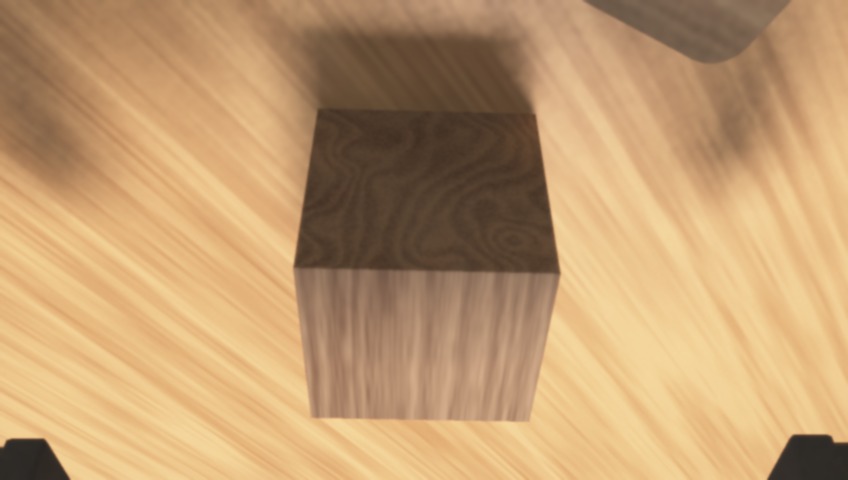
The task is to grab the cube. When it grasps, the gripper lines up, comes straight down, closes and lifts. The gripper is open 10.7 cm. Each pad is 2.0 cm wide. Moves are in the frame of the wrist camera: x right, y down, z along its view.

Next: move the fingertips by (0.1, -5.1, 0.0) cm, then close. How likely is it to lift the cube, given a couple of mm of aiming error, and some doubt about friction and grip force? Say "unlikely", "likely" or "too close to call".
too close to call

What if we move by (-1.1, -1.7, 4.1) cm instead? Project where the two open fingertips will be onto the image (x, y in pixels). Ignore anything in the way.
(104, 334) and (629, 331)
